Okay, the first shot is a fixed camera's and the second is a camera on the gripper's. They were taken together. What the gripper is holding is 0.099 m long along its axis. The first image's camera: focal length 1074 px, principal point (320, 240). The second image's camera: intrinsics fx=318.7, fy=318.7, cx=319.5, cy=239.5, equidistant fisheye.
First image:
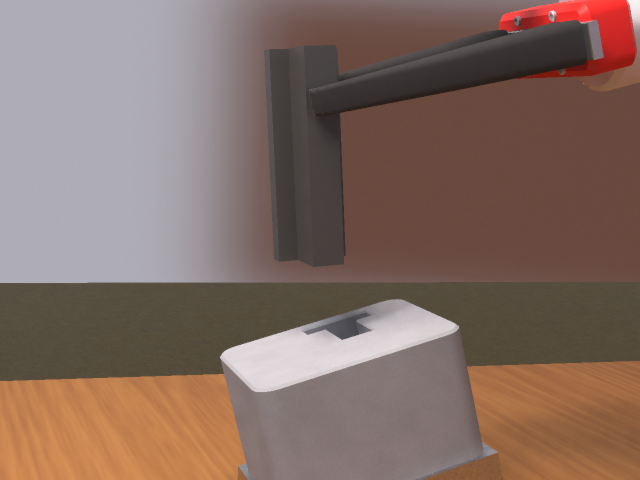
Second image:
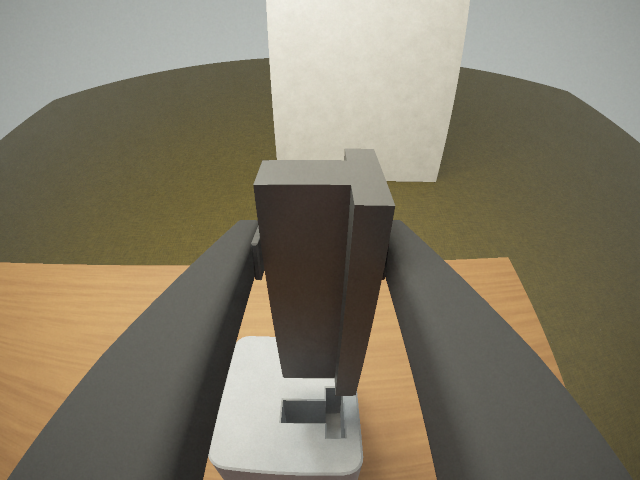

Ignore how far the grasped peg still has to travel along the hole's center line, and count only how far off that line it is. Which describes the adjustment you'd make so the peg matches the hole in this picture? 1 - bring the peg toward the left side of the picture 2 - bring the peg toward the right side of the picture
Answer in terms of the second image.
1

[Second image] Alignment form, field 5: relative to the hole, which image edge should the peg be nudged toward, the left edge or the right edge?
Left edge

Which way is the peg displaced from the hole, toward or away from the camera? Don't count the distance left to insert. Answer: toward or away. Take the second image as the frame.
away

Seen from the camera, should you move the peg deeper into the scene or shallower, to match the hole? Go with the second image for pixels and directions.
Shallower

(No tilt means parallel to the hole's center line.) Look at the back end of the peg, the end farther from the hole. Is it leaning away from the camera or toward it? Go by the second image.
Toward it

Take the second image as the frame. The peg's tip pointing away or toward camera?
away

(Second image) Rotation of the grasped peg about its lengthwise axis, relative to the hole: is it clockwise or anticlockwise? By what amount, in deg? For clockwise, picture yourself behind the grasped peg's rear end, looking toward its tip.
0°
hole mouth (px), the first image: (346, 327)
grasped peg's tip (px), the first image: (317, 260)
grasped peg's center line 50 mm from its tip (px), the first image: (313, 153)
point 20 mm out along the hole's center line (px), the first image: (337, 287)
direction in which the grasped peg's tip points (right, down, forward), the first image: [0.04, 0.99, 0.13]
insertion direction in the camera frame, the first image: [0.21, 0.96, 0.19]
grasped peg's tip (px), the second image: (318, 364)
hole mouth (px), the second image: (312, 411)
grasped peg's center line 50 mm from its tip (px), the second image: (319, 296)
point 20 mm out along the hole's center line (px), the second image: (312, 390)
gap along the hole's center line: 0.034 m
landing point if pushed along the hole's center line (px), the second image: (318, 402)
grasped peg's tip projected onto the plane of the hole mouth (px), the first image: (332, 329)

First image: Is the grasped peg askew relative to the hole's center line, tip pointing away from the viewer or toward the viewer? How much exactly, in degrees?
toward, 3°

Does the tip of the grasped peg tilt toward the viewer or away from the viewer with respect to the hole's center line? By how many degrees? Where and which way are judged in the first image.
toward, 3°

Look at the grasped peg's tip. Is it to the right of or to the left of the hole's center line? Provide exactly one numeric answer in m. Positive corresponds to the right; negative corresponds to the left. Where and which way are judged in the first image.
-0.006

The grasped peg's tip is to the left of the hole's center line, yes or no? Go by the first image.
yes
